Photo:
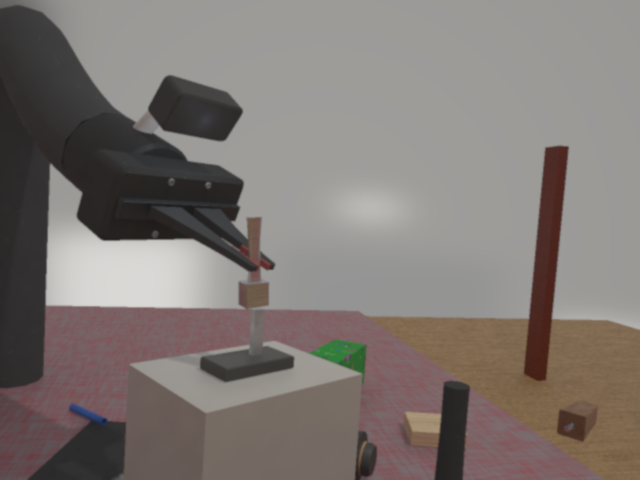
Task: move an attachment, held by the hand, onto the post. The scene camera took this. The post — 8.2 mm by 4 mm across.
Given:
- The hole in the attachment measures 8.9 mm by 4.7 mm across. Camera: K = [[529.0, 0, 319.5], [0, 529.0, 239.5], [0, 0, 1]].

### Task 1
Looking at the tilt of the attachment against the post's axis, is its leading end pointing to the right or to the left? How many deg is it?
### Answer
3 degrees right
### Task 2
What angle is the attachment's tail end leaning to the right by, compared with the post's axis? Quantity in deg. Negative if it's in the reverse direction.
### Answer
-3
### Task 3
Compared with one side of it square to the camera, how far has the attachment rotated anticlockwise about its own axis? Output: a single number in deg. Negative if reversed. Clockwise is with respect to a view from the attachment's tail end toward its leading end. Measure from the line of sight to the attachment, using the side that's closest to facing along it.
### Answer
28
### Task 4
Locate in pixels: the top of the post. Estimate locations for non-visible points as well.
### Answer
[258, 309]
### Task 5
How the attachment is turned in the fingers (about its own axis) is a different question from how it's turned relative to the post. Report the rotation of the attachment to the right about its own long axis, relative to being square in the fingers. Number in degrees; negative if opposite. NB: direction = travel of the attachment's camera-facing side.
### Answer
-19
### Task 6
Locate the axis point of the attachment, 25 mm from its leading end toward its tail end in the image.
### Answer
[253, 268]
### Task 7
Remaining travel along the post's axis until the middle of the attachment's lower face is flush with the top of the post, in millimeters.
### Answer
3 mm
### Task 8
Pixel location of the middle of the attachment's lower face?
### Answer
[253, 305]
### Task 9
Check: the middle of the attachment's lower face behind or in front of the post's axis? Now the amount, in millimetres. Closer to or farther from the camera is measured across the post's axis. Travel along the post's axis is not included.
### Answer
Can't tell exactly from this view: somewhere between 8 mm in front and 6 mm behind. I'd look again from closer, or from another side.
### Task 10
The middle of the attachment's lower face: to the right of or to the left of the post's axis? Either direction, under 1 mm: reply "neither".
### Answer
left
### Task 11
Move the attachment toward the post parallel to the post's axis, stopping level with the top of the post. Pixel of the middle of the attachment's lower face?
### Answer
[253, 310]
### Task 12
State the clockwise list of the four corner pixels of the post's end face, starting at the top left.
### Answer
[251, 309], [261, 308], [265, 309], [255, 310]
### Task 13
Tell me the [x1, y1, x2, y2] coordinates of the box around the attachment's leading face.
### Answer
[237, 301, 269, 309]
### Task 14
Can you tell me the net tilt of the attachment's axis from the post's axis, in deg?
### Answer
5
